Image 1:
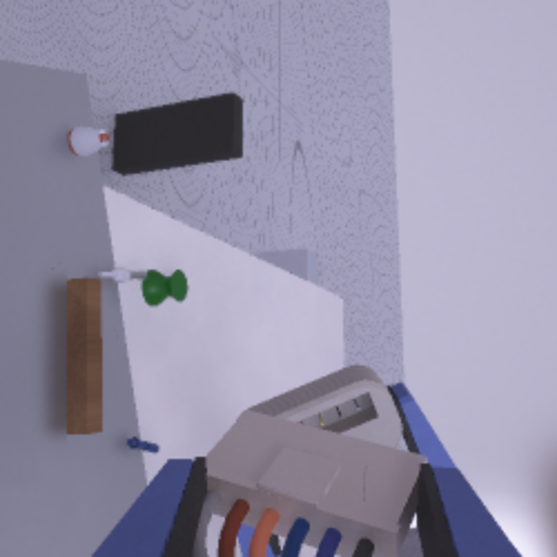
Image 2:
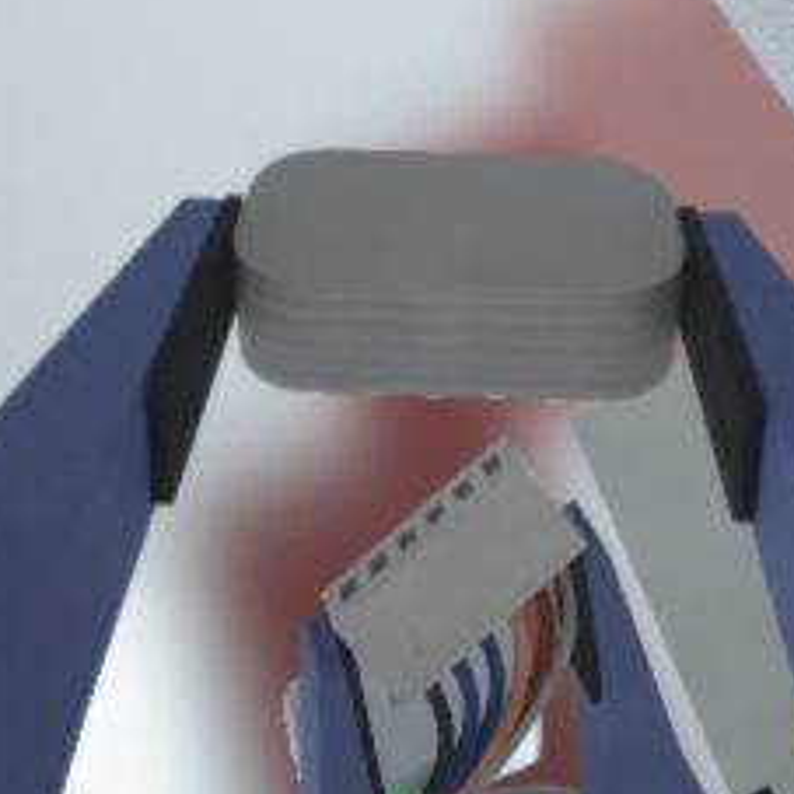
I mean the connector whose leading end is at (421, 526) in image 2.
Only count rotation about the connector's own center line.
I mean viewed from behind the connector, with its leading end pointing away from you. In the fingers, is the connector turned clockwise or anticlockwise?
anticlockwise
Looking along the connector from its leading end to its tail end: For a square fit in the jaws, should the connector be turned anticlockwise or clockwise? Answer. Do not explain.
anticlockwise
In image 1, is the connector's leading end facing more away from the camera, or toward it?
away
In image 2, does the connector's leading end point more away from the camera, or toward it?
toward
